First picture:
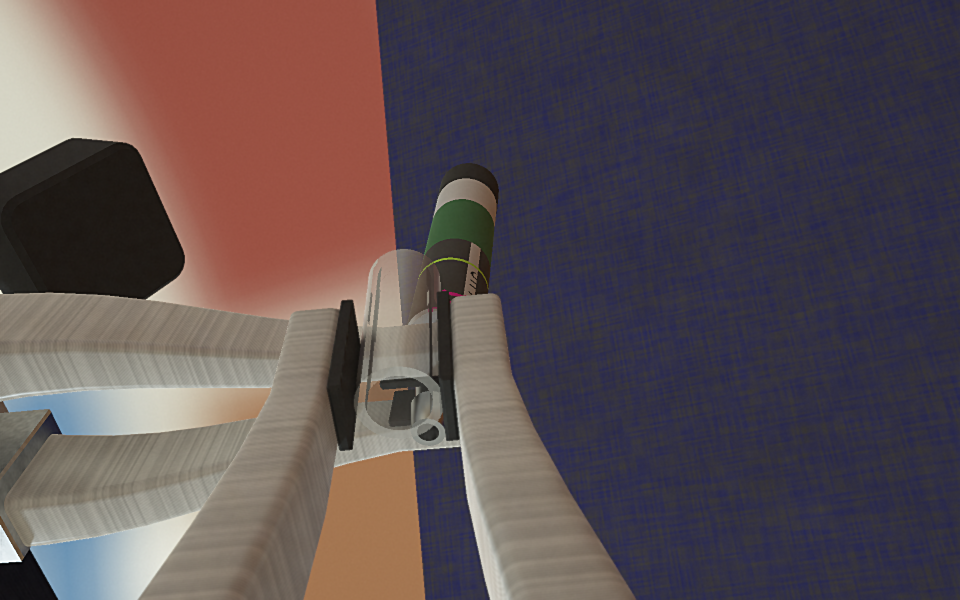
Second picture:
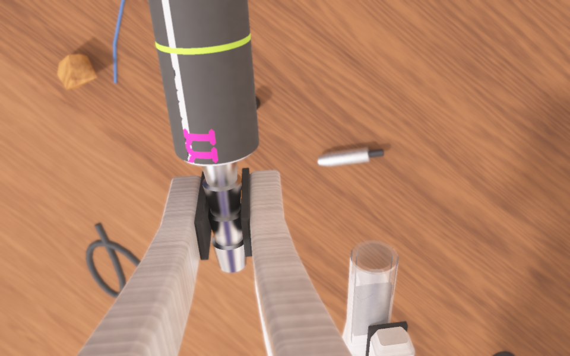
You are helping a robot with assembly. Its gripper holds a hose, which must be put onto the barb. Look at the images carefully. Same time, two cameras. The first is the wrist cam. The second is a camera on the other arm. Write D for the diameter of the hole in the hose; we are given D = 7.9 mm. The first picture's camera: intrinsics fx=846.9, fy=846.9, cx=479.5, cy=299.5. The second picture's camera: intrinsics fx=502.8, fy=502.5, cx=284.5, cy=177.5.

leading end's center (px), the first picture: [404, 279]
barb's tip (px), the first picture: [428, 432]
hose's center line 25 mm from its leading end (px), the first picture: [400, 379]
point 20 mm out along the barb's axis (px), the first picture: [412, 520]
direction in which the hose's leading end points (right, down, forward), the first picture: [-0.06, -0.50, 0.86]
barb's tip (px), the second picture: [232, 263]
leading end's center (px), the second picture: [374, 255]
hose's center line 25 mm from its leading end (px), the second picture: [367, 327]
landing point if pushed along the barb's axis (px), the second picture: [374, 247]
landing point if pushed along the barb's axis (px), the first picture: [406, 272]
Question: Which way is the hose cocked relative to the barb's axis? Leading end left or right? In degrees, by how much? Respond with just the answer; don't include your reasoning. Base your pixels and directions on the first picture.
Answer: left, 6.3 deg
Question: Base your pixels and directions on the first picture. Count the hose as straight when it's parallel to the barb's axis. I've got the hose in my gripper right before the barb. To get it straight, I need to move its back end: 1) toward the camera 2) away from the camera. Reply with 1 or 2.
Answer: 2
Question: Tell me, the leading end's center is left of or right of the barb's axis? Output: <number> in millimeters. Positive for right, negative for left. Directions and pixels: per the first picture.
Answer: -9
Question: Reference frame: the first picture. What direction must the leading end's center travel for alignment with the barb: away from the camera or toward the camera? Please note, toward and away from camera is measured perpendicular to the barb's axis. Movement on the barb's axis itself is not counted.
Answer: away
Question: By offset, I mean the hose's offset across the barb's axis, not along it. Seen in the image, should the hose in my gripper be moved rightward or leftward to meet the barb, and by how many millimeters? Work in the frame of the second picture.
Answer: Leftward, 30 mm
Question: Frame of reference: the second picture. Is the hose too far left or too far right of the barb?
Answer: right
